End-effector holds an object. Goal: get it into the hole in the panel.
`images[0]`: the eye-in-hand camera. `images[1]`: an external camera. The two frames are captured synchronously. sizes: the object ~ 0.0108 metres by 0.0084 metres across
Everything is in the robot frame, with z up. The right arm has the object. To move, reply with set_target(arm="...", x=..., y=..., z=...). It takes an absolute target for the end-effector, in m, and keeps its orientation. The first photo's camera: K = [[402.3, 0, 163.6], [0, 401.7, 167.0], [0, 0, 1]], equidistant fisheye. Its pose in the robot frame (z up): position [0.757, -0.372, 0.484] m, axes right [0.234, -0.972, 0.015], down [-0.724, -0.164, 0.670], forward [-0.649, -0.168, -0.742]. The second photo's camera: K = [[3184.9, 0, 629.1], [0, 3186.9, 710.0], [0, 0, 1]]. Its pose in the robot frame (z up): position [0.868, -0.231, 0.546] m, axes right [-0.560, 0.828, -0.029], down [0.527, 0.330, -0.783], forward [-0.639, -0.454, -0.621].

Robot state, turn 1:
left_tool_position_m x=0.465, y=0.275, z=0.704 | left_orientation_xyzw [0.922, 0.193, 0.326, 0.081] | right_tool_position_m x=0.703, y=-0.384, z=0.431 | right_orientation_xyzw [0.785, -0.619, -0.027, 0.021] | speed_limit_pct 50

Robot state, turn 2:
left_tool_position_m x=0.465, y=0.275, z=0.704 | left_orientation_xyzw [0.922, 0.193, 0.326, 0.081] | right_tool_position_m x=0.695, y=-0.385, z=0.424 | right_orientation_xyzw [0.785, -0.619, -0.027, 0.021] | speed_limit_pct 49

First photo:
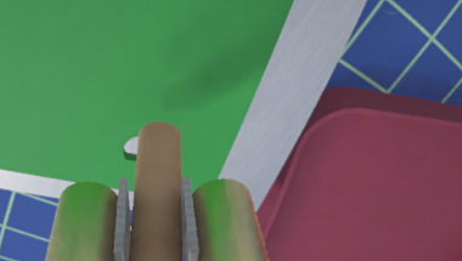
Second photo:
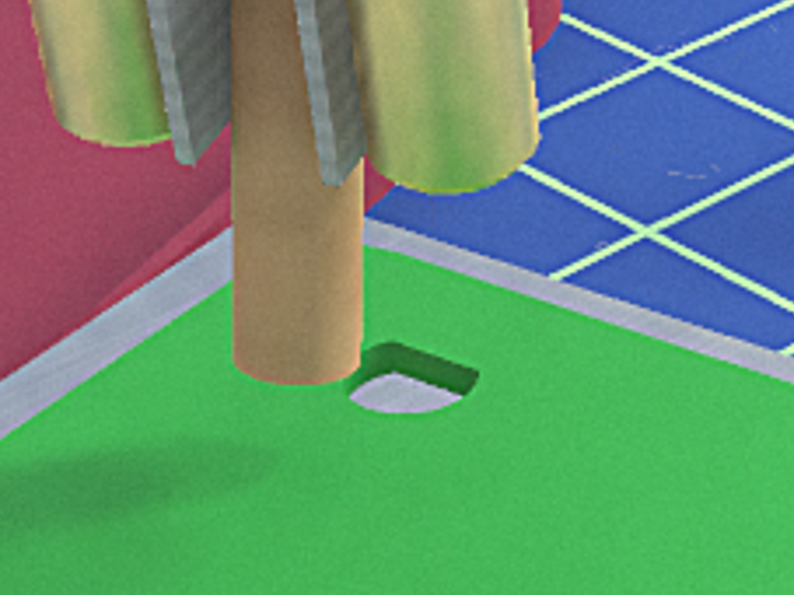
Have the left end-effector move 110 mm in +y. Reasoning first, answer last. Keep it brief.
Now at x=0.465, y=0.275, z=0.704
Move by x=0.000, y=0.110, z=0.000
x: 0.465 + 0.000 = 0.465
y: 0.275 + 0.110 = 0.385
z: 0.704 + 0.000 = 0.704
Final answer: set_target(arm="left", x=0.465, y=0.385, z=0.704)
